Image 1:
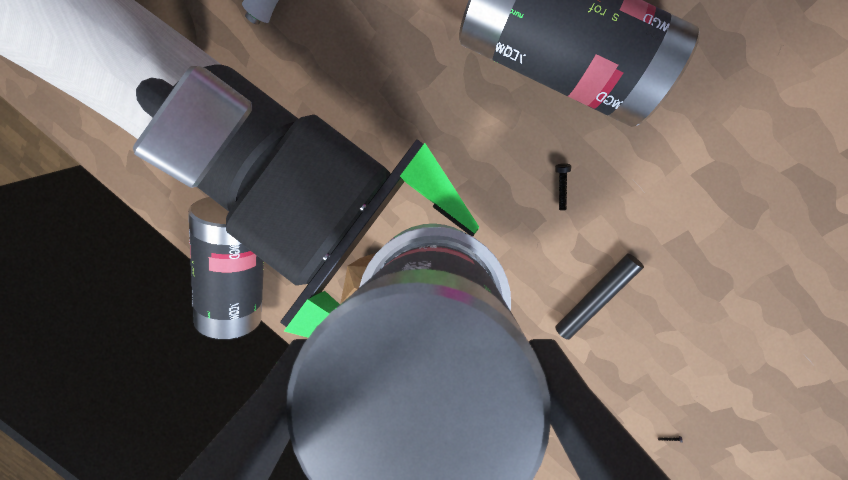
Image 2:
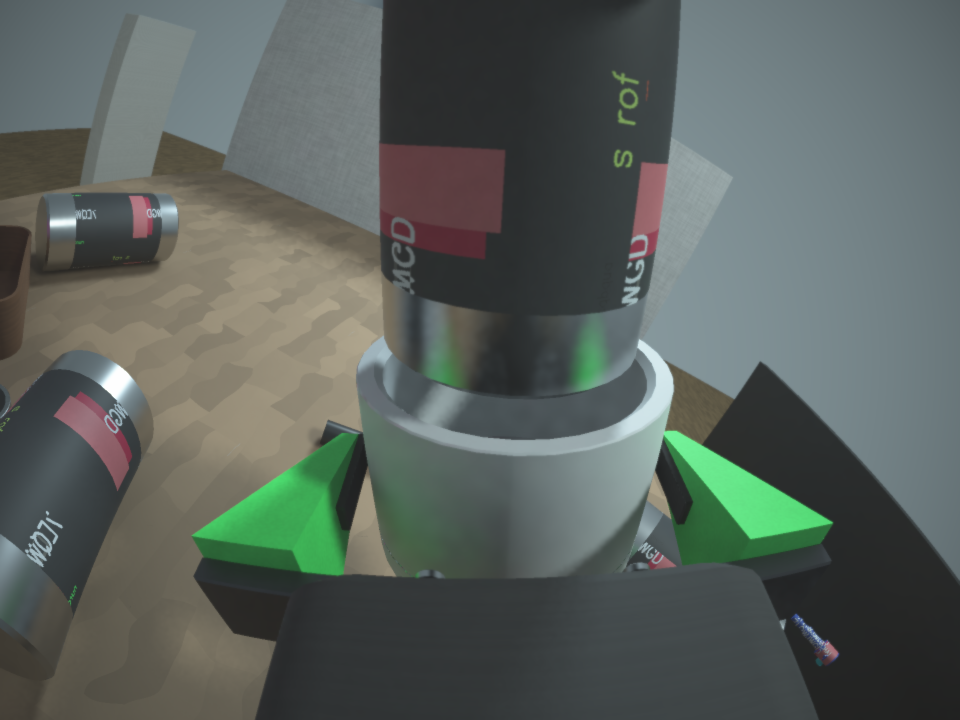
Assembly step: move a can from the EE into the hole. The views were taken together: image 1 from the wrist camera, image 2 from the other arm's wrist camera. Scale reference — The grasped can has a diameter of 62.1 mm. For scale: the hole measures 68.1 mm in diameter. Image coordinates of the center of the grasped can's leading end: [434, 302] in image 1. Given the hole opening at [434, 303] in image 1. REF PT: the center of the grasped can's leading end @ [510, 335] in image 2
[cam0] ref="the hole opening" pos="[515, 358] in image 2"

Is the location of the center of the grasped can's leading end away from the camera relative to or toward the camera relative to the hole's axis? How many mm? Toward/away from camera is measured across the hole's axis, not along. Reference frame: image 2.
1.2 mm toward
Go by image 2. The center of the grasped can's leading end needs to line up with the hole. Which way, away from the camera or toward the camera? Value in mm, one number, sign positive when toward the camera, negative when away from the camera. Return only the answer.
-1.2
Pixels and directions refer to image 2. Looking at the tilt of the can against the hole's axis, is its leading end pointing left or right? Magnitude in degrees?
2 degrees left
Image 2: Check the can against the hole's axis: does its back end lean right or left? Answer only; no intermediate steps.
right
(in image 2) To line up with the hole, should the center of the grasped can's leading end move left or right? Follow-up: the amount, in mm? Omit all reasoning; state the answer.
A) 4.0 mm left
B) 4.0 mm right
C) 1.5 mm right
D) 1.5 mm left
C
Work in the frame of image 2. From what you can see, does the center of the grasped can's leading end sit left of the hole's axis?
yes
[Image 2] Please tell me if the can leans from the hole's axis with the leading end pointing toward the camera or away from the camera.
away
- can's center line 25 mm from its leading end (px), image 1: [433, 314]
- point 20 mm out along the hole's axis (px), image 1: [435, 312]
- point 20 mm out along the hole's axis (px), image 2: [518, 283]
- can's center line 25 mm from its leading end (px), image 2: [517, 236]
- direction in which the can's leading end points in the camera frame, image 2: [-0.04, 0.88, 0.47]
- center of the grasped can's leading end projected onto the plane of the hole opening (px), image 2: [509, 360]
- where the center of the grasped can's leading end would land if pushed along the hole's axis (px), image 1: [434, 299]
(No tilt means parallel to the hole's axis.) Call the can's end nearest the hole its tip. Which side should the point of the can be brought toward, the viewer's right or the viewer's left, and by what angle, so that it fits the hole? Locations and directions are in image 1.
The viewer's left, 4°
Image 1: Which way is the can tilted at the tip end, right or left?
Right
